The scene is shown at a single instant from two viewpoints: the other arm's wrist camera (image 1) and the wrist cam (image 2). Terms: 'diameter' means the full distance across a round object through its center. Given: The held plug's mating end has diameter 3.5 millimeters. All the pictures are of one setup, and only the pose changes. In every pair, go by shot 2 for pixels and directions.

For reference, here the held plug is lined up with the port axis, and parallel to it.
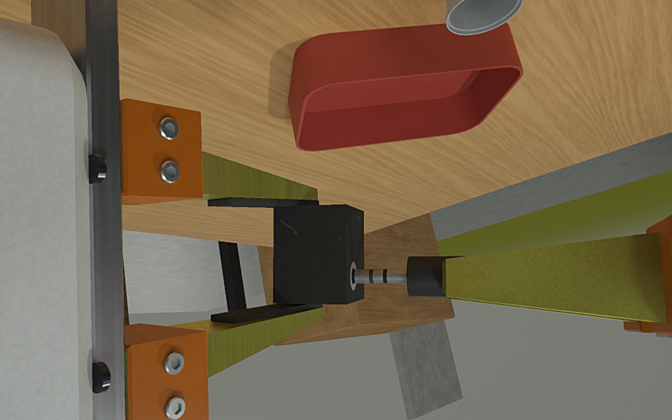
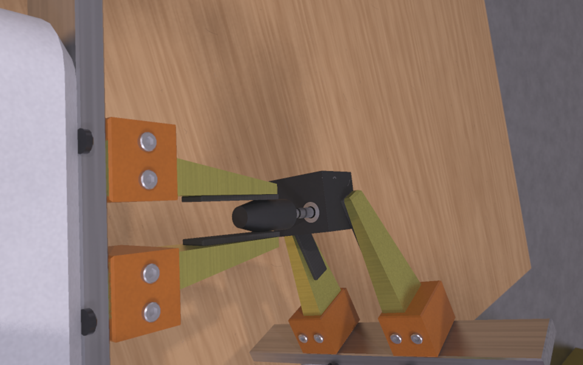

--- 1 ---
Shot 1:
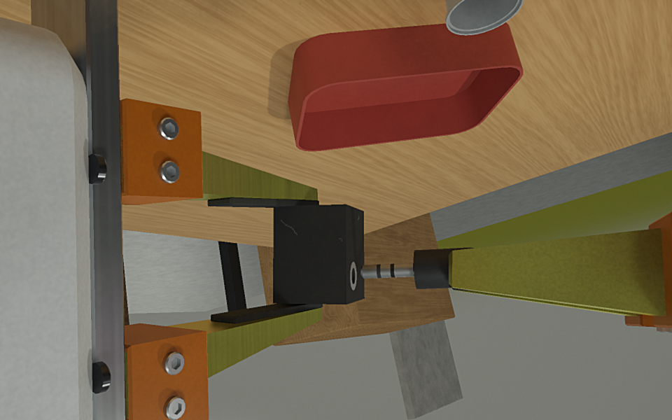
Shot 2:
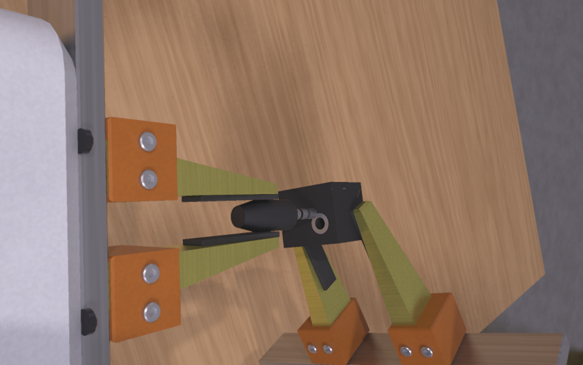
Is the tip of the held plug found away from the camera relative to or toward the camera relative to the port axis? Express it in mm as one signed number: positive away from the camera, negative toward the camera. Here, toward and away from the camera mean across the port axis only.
1.1

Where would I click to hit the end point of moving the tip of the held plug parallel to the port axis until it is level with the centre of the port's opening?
(316, 213)

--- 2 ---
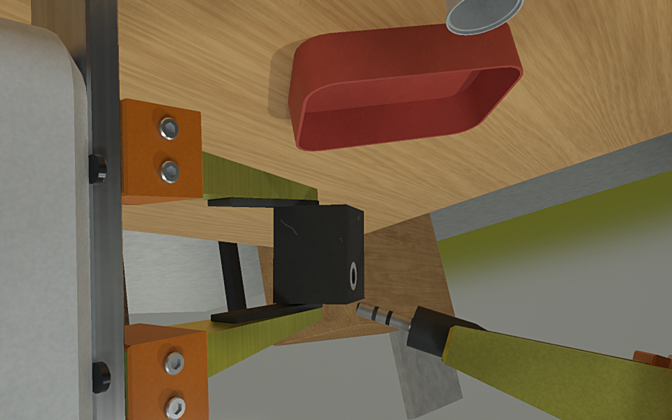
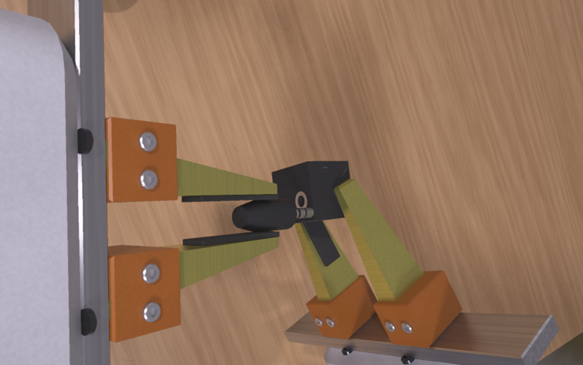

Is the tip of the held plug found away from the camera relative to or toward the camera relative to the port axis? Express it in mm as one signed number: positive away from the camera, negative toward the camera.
-7.8

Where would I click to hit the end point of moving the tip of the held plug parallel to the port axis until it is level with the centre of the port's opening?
(315, 211)

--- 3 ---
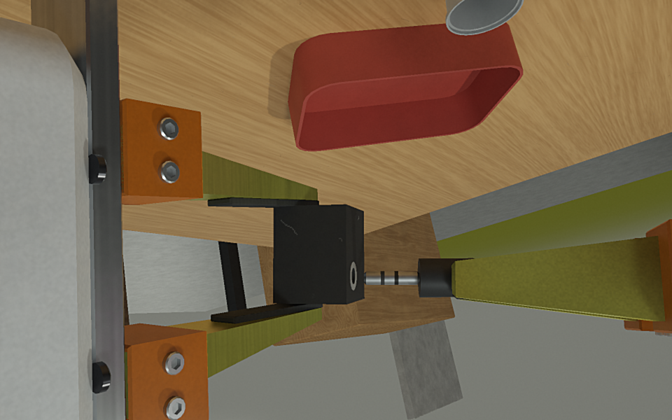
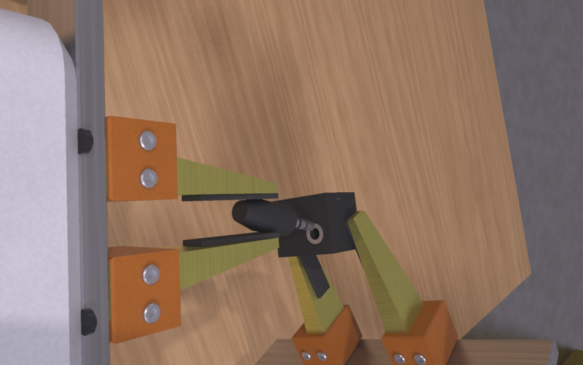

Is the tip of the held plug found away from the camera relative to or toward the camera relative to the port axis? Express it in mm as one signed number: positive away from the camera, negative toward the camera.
-0.6

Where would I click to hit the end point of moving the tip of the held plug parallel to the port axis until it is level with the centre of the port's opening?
(315, 225)

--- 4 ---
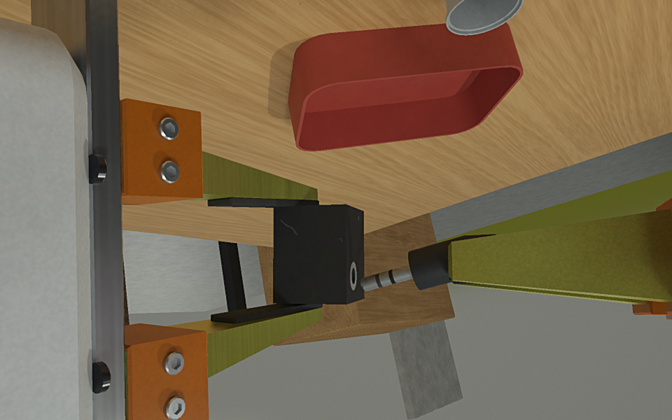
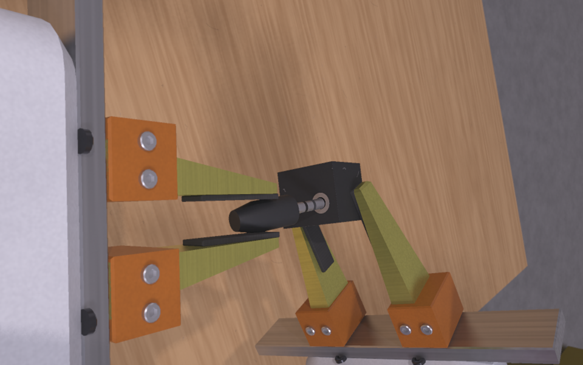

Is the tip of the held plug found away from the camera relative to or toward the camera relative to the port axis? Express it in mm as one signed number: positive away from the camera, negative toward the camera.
-2.2

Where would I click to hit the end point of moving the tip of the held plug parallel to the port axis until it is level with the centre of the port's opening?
(326, 202)

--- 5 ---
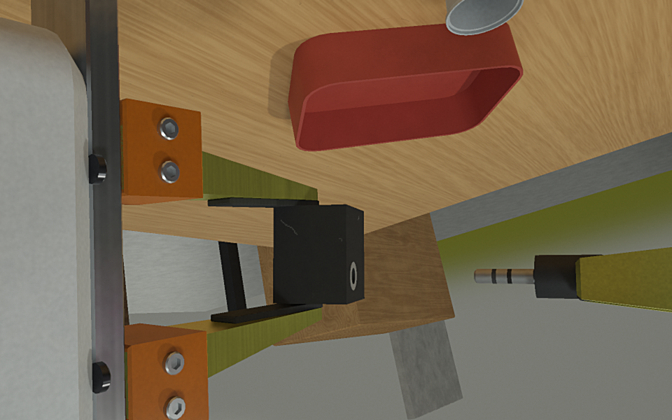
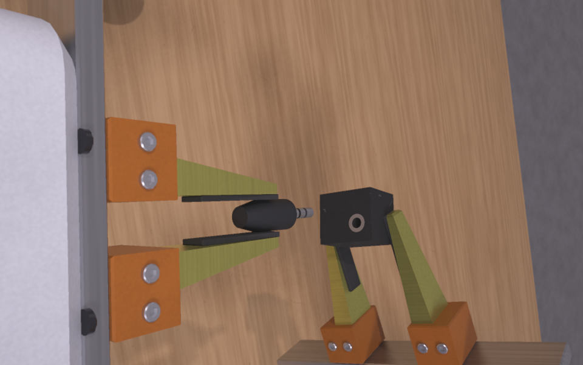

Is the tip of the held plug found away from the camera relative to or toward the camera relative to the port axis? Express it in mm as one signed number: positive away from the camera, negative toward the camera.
0.2

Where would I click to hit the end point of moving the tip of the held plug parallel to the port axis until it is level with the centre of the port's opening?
(356, 222)
